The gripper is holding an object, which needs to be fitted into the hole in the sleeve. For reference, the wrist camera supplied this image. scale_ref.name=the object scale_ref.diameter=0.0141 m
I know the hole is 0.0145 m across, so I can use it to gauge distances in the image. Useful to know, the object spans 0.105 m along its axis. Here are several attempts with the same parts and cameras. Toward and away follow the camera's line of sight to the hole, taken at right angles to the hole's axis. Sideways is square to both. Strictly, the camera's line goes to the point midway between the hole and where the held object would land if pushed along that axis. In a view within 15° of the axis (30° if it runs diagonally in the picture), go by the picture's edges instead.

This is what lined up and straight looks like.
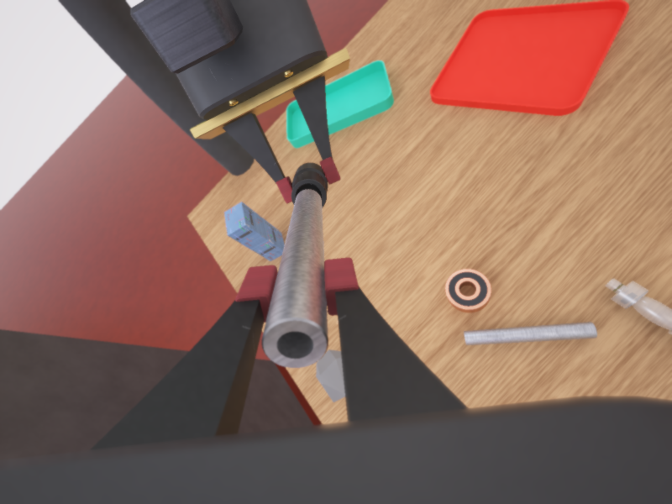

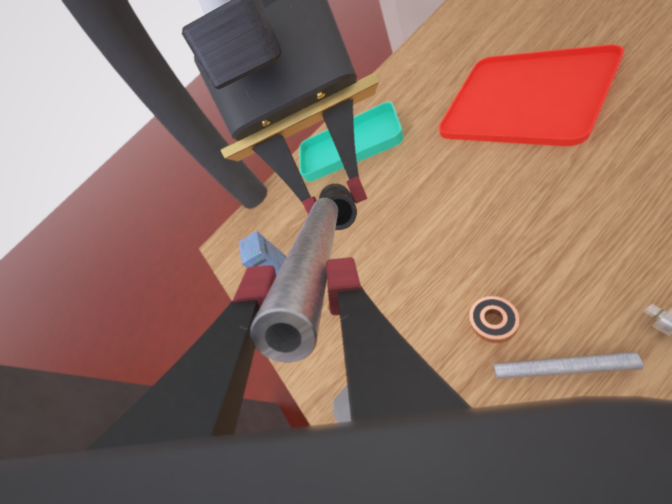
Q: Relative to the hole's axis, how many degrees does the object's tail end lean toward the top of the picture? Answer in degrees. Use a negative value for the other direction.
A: -4
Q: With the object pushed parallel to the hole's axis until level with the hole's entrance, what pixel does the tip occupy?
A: (325,209)

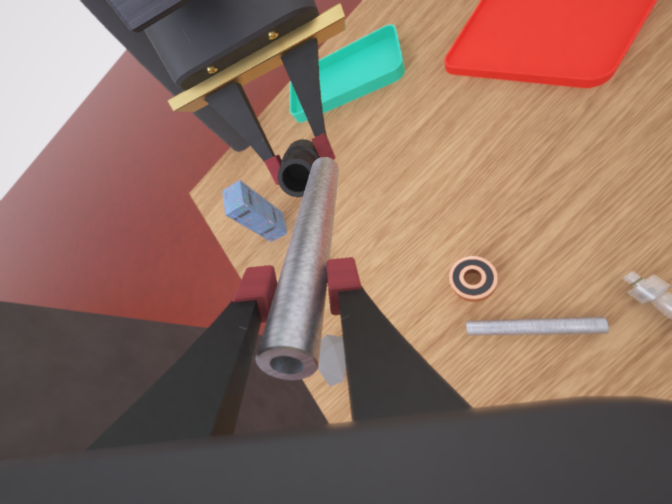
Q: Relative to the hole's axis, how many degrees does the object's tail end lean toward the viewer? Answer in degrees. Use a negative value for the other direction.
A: -9
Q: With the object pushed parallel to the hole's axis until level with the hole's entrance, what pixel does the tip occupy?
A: (325,170)

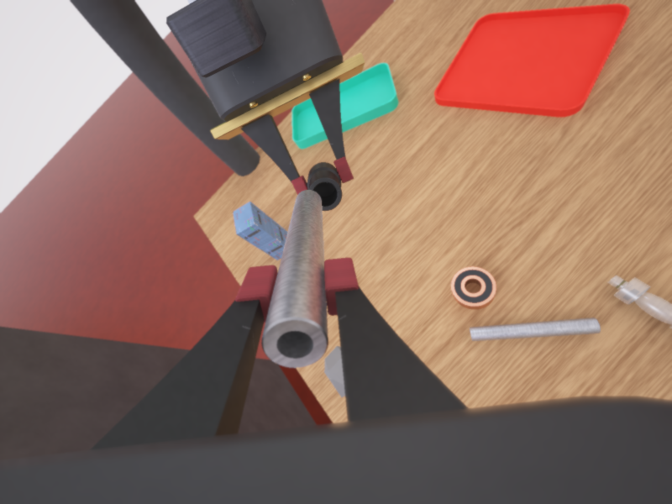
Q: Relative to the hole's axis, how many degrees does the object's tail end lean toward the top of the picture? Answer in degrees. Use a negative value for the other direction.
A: 0
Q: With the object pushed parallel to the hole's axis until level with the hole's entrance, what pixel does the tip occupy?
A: (309,194)

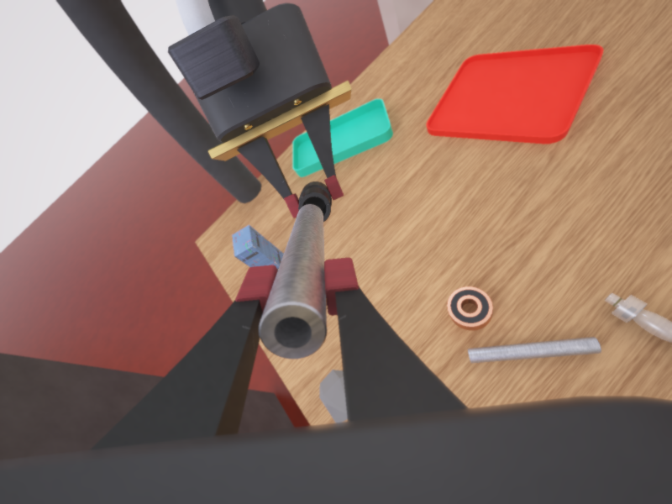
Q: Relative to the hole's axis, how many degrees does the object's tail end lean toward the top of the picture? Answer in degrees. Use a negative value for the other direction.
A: 0
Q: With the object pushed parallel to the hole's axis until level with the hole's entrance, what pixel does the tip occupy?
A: (311,209)

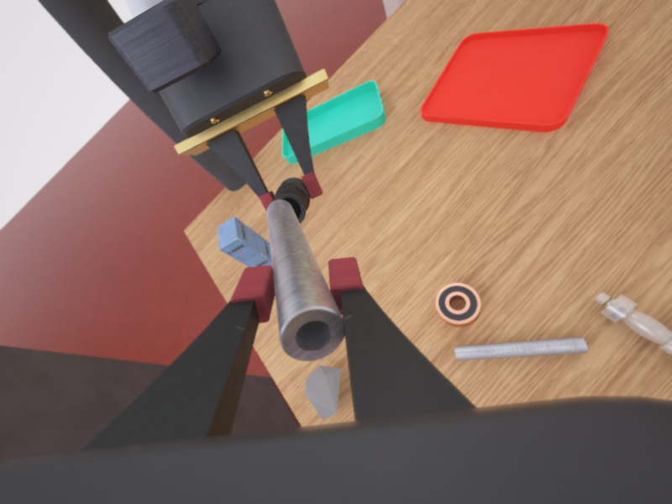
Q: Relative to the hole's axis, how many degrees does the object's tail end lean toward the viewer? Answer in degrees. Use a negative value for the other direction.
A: +5
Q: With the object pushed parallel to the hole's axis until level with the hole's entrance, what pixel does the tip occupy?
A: (282,207)
